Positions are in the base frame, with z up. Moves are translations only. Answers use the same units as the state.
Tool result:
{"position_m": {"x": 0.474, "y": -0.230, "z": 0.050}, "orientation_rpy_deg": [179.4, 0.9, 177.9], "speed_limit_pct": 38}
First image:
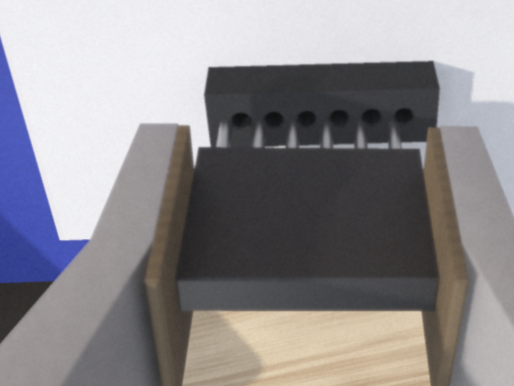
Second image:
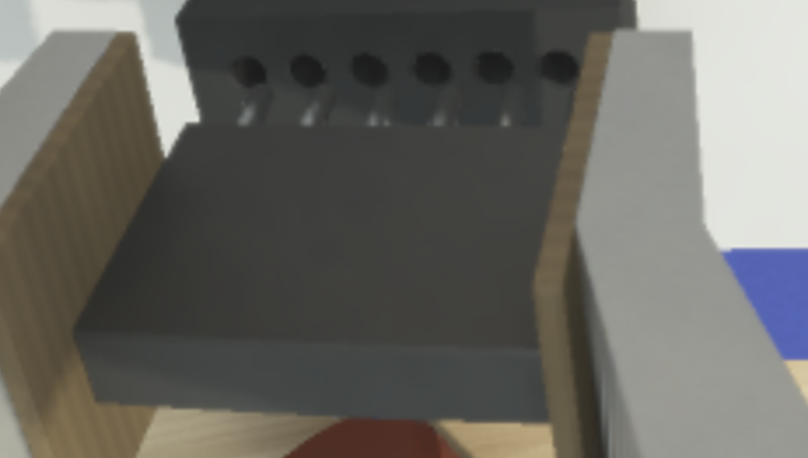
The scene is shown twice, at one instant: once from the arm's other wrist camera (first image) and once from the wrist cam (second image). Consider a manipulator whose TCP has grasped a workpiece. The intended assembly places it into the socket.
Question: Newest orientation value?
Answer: [179.4, 0.9, 177.9]
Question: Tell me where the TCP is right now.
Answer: {"x": 0.474, "y": -0.230, "z": 0.050}
